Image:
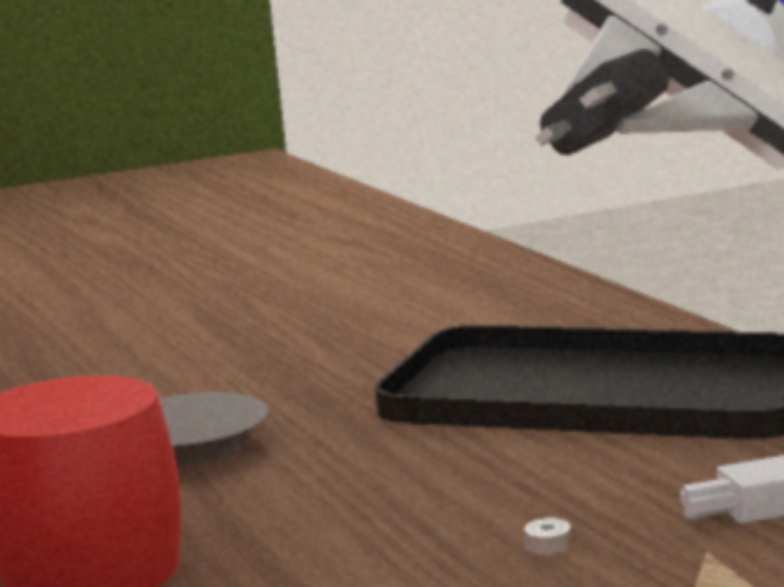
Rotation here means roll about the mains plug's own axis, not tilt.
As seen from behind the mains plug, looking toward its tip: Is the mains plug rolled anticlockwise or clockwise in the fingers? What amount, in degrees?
Anticlockwise, 20.6°
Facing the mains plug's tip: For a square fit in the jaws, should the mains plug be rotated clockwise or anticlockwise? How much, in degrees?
Anticlockwise, 20.6°
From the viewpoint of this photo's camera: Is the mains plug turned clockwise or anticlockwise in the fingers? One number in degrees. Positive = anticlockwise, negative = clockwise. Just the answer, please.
-20.6
